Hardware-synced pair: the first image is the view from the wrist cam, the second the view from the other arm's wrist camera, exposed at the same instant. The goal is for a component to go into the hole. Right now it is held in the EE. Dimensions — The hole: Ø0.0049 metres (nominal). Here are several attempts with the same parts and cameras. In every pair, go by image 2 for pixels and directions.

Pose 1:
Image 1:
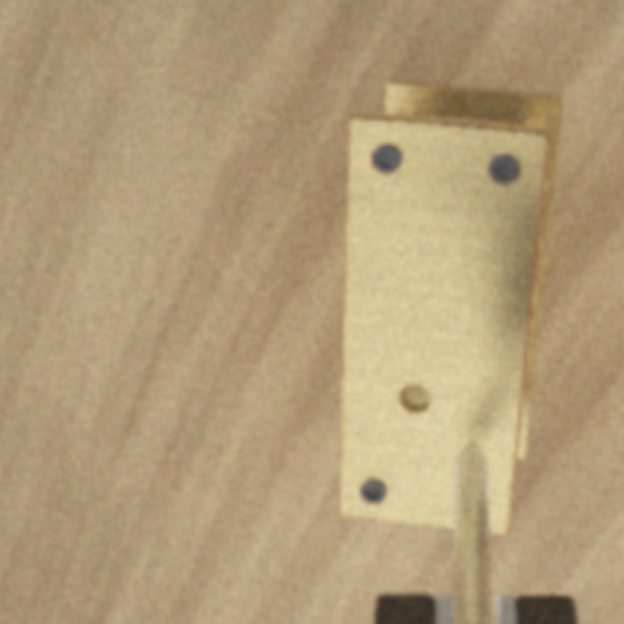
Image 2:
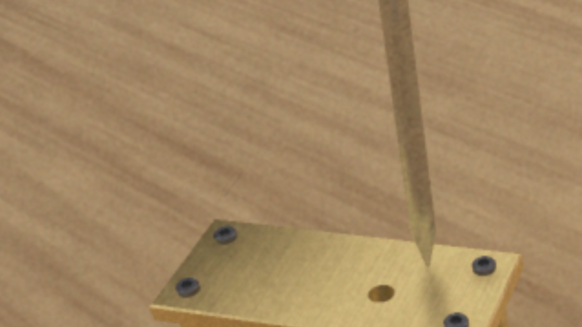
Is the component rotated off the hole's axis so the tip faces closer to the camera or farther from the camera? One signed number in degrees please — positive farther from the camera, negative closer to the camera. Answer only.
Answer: -7
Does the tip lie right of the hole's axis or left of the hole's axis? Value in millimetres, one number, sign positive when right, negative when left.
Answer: 9.2

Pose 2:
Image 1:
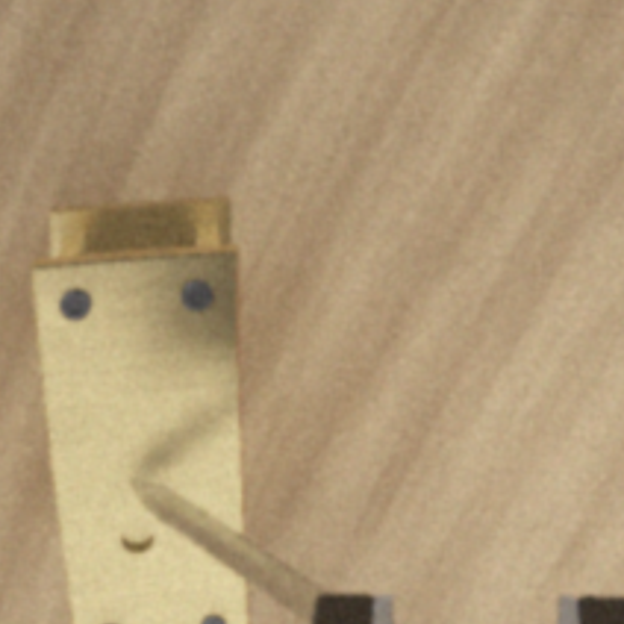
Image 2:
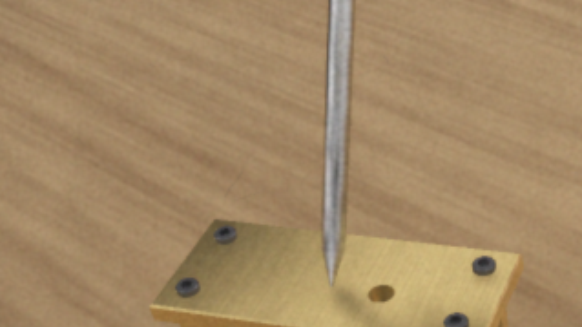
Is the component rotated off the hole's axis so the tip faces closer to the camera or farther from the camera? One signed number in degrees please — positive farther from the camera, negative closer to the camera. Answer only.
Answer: -28
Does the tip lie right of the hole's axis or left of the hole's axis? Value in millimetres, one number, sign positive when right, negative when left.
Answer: -8.4
